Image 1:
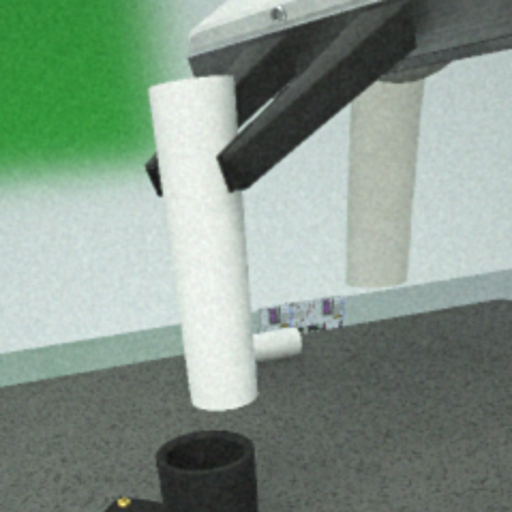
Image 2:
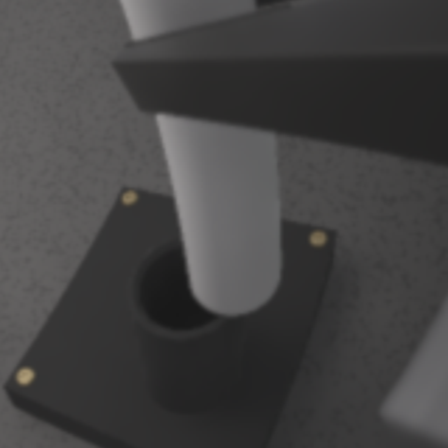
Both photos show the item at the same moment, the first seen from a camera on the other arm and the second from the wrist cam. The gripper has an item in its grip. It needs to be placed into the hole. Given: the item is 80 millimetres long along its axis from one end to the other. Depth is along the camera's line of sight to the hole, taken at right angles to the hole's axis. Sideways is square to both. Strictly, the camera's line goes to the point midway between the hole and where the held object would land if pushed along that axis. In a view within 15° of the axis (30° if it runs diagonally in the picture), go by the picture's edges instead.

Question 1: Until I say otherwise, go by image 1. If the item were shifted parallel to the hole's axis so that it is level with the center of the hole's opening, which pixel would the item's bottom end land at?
(227, 431)
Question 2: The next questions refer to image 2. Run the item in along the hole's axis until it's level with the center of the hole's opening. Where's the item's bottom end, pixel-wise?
(235, 303)
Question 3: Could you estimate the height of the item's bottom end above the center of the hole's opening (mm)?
11.7 mm
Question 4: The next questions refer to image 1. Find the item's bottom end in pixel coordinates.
(224, 396)
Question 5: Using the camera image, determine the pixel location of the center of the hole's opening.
(204, 449)
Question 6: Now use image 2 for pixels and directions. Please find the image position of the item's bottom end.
(235, 272)
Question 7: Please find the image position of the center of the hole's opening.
(186, 282)
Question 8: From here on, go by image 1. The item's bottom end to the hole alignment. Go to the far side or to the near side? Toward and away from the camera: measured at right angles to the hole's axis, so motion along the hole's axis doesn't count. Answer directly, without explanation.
Near side
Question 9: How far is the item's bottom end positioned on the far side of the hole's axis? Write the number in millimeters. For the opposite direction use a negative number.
11.7
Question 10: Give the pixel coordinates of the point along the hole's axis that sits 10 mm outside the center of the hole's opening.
(201, 418)
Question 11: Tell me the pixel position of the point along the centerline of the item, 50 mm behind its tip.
(205, 220)
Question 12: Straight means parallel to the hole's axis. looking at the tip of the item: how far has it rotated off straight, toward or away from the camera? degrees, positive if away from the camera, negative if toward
+2.1°
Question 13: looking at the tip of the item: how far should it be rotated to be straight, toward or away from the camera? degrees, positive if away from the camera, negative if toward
-2.1°
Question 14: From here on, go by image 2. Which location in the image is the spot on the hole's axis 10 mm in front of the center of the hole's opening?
(183, 256)
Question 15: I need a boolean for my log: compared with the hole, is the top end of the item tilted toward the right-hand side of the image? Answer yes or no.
no
